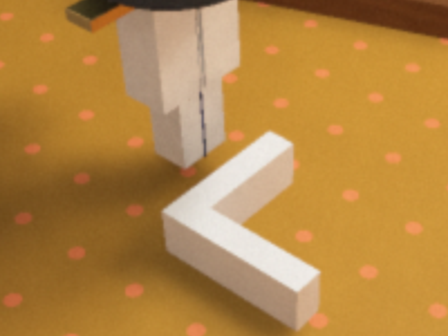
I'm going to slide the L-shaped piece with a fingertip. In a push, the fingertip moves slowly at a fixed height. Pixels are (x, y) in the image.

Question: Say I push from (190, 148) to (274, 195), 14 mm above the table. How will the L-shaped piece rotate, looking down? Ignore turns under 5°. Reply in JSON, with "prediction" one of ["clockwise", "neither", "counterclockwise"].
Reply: {"prediction": "clockwise"}
